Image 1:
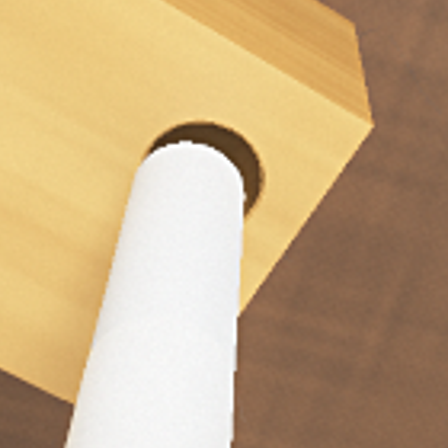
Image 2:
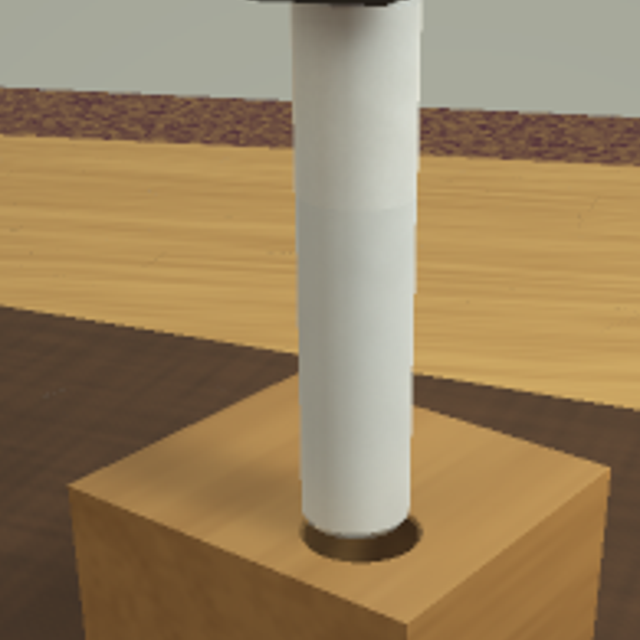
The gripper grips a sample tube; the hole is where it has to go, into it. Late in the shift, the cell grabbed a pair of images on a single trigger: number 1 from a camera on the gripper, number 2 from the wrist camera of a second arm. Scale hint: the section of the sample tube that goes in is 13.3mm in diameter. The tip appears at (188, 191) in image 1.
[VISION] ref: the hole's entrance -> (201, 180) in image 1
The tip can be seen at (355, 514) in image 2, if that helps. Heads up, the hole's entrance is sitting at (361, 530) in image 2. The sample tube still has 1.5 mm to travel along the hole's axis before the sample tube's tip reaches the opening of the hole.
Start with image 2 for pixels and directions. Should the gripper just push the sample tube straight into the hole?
Not yet. Move the sample tube 0.7 mm right and 1.6 mm toward the camera. Then slide it straight in.
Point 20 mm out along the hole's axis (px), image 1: (191, 258)
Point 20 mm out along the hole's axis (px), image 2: (361, 382)
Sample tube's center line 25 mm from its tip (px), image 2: (355, 325)
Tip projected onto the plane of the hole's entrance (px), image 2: (355, 524)
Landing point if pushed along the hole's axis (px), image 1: (189, 186)
